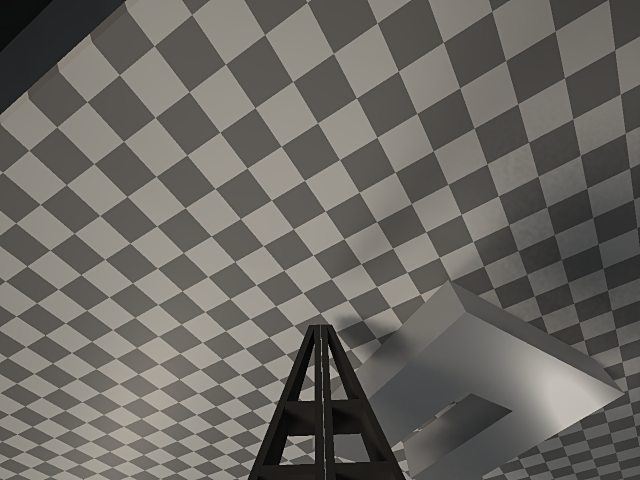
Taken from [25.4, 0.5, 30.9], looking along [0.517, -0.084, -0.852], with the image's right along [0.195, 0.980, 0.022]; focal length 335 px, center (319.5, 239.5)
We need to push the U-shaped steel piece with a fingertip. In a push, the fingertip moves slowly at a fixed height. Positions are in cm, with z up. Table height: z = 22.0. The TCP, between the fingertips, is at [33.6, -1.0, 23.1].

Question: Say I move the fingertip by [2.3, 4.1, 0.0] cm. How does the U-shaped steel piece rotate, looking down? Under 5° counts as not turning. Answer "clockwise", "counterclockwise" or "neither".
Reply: clockwise

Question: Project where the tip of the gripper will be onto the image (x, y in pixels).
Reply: [447, 358]
